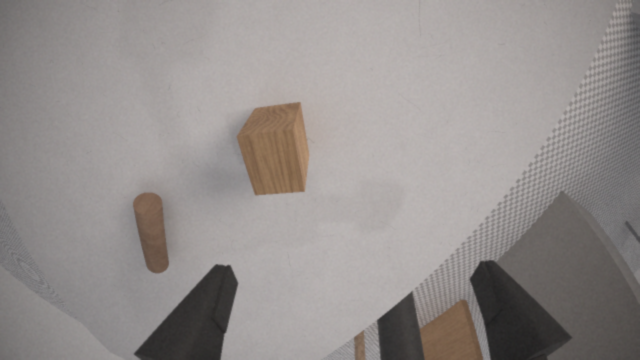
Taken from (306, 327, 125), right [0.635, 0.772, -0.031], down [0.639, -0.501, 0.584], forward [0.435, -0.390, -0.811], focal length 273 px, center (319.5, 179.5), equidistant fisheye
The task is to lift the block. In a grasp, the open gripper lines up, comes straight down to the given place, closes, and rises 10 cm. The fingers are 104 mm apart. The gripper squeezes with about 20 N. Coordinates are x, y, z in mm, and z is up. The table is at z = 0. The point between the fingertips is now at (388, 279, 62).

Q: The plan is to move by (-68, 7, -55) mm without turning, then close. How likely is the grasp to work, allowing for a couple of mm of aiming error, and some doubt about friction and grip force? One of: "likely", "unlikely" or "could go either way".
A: could go either way

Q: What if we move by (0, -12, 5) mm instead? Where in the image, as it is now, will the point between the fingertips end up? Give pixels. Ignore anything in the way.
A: (336, 297)

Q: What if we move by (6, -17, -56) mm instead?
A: (334, 213)

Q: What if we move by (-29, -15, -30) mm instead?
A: (292, 205)

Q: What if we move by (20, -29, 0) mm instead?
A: (332, 314)

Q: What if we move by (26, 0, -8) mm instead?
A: (388, 286)

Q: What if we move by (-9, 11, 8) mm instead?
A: (374, 274)
